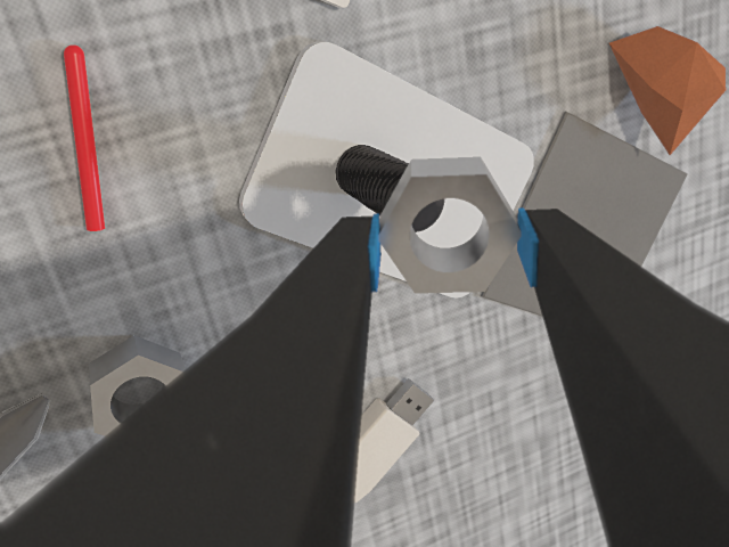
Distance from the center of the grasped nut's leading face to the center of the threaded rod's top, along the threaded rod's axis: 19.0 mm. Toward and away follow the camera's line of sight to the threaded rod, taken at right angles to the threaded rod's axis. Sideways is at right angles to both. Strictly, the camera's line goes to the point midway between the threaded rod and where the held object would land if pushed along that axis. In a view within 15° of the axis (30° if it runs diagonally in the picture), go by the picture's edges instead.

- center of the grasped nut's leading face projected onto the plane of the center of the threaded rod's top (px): (409, 193)
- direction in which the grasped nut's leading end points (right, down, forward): [0.06, -0.41, 0.91]
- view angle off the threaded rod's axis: 30°

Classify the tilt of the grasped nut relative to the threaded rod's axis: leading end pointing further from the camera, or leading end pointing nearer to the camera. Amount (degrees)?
further, 21°

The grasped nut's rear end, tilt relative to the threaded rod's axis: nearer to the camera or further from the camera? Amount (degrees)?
nearer, 21°

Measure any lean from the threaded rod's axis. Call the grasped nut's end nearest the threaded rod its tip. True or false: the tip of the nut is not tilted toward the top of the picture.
False

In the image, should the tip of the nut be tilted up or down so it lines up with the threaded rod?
down
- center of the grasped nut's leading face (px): (446, 214)
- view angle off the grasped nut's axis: 20°
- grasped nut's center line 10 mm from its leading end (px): (448, 230)
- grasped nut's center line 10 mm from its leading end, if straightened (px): (468, 226)

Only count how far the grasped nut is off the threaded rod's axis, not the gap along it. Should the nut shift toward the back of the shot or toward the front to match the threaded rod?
Toward the back

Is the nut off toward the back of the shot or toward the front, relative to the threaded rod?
Toward the front
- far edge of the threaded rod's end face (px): (439, 215)
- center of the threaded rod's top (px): (418, 203)
